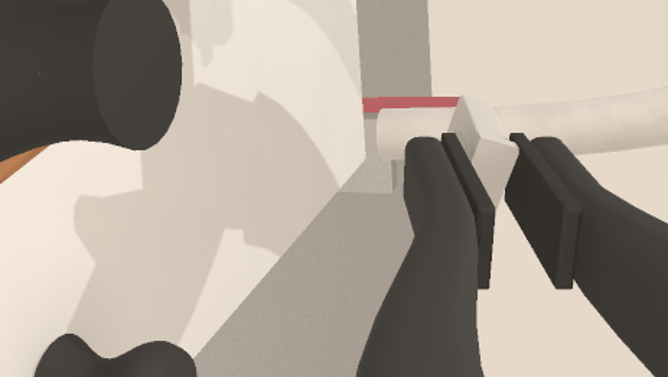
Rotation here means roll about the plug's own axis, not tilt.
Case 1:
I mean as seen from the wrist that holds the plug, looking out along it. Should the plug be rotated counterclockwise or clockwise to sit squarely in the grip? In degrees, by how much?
15° counterclockwise
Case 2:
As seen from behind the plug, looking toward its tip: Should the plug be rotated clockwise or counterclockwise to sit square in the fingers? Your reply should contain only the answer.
Counterclockwise
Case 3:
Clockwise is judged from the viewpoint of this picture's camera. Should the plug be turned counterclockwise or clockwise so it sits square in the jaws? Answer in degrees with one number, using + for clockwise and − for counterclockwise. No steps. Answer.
-15
